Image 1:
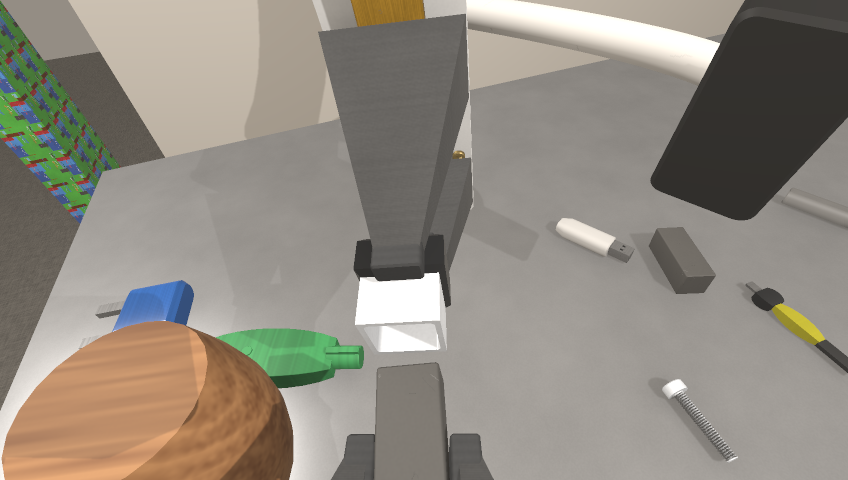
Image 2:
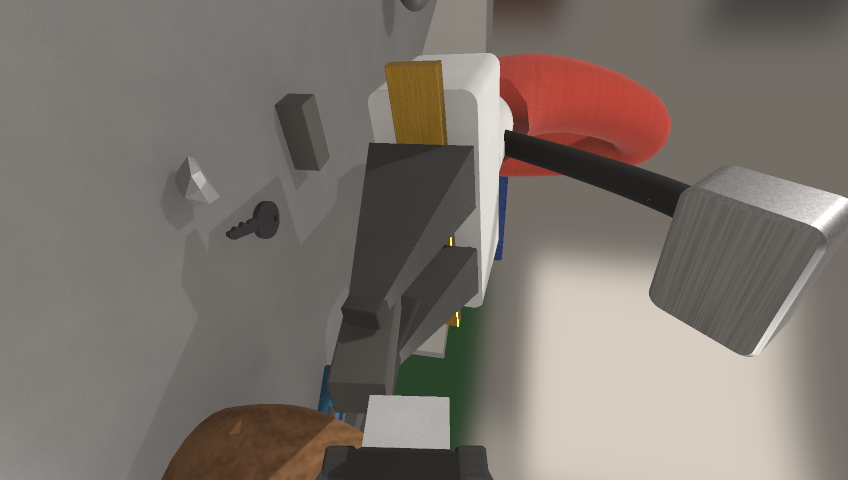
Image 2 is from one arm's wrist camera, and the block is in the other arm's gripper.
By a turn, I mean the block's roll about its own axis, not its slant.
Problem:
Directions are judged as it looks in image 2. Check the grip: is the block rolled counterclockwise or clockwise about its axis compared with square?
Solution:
clockwise

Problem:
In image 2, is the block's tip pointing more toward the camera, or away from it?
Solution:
toward

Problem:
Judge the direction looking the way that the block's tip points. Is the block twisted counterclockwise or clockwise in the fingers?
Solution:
counterclockwise

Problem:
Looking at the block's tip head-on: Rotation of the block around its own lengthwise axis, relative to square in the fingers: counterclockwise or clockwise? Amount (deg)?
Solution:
clockwise, 6°

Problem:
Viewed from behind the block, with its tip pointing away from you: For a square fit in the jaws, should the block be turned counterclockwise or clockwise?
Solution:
clockwise
